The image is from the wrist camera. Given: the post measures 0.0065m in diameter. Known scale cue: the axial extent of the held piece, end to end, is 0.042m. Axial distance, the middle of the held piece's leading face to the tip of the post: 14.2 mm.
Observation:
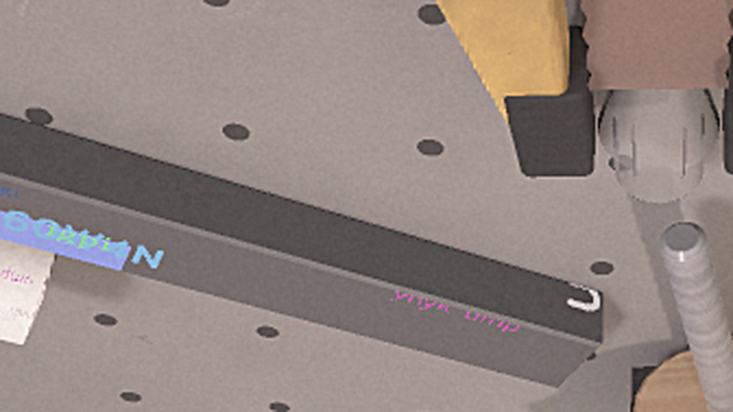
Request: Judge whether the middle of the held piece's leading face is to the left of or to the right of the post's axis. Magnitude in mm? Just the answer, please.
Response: 0.4 mm left
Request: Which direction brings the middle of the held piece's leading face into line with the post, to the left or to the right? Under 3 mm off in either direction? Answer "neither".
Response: neither
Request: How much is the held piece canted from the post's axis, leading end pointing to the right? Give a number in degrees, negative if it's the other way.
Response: -9.0
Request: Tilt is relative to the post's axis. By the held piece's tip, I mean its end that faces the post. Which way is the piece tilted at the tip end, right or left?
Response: Left
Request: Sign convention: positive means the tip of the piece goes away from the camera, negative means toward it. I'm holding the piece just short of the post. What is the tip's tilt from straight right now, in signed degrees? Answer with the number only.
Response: 2.2
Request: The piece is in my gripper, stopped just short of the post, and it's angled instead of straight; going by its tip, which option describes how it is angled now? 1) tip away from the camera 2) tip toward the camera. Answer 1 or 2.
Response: 1
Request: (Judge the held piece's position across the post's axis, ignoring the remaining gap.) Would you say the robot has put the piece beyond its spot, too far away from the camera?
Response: Yes
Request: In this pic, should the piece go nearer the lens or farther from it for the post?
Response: Nearer
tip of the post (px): (681, 237)
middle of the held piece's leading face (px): (659, 168)
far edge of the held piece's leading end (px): (650, 134)
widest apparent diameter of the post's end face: 34 px
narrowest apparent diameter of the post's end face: 27 px
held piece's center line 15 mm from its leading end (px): (658, 92)
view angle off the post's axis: 35.5 deg
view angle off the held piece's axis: 37.2 deg
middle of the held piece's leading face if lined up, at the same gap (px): (664, 174)
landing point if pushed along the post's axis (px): (676, 231)
